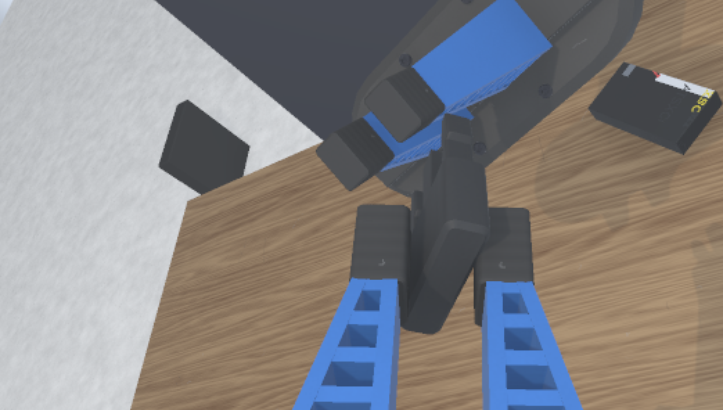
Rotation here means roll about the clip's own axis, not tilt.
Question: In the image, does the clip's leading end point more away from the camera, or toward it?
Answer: away

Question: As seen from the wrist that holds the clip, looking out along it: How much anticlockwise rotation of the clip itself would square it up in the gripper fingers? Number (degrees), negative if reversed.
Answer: 17

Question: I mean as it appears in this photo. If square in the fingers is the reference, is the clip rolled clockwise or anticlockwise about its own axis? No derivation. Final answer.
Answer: clockwise

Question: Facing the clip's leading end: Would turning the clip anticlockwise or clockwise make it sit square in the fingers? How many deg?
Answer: 17° clockwise

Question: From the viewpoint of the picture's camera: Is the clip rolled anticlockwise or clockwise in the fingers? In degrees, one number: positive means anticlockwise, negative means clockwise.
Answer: -17
